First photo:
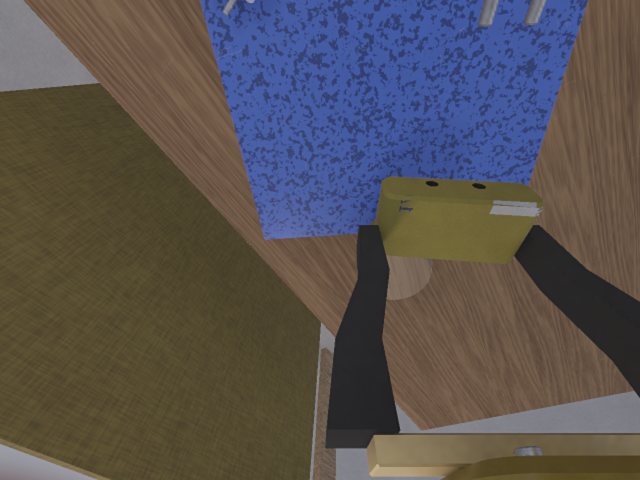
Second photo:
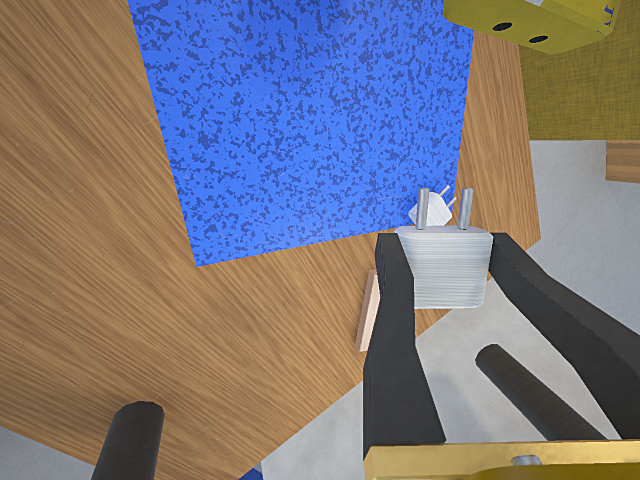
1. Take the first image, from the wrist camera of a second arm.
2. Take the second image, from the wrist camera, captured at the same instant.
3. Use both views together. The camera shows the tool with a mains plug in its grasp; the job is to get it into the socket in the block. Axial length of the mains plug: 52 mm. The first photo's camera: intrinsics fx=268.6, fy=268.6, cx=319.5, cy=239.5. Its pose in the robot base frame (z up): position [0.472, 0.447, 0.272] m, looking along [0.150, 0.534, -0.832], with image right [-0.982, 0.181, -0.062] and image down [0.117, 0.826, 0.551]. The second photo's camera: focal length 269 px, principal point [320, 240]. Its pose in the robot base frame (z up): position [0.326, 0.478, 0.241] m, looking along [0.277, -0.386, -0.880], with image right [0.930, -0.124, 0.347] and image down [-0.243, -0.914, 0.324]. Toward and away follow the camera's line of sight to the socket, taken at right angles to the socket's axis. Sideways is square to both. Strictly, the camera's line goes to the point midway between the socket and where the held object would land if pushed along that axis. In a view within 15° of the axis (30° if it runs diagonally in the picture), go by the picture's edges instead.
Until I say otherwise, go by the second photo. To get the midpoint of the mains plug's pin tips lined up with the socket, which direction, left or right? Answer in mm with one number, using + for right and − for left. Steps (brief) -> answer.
Leading end at [446, 188], socket at [521, 33]
Gap along the axis ≈ 52.1 mm
Pushed straight in, it lands at [464, 50]
Its miss has a component of 55.5 px left
Scale that way ≈ 3.3 px/mm
Offset = 55.5 / 3.3 = 16.8 mm
Final answer: 16.8
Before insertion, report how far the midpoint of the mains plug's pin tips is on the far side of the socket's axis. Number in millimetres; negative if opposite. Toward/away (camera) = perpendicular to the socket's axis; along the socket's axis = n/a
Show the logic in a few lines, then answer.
The second photo: leading end at [446, 188], socket at [521, 33]
The first photo: leading end at [507, 25], socket at [455, 184]
Let g be the gap along the axis, d the offset away from the second photo's camera, and s the offset to the right in the second photo
s ≈ -16.8 mm
In the second photo it looks 50.4 mm out along the axis: 0.93 g + 0.36 d + 0.02 s = 50.4
In the first photo it looks -1.4 mm across the axis (right is positive): -0.96 d - 0.26 s = -1.4
Solving: g = 52.2 mm, d = 6.0 mm
Final answer: 6.0
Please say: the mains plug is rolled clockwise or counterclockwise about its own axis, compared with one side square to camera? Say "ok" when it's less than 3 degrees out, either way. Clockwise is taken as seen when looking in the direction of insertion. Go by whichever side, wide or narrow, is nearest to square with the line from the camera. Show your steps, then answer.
Across its leading end, its midline runs from [419, 188] to [472, 188]
Square to the camera, that would run from [417, 187] to [476, 188]
So it's rolled about 26° clockwise
Final answer: Clockwise
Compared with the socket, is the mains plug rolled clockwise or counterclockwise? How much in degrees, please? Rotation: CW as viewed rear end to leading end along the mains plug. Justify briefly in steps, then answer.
Across its leading end, its midline runs from [419, 188] to [472, 188]
Matched to the socket, that would run from [425, 188] to [465, 187]
So it's rolled about 22° counterclockwise
Final answer: 22 degrees counterclockwise
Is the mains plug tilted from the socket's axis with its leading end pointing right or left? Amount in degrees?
1 degree left
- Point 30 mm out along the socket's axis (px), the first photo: [483, 106]
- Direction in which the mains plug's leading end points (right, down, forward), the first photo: [0.02, 0.77, 0.64]
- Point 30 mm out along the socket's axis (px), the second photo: [503, 129]
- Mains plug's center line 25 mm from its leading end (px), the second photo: [440, 244]
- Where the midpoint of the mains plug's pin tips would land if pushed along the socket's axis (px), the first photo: [457, 168]
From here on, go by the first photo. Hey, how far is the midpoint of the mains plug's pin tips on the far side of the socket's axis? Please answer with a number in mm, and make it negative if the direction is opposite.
17.8
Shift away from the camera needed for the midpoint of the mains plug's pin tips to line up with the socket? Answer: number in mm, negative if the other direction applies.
-17.8
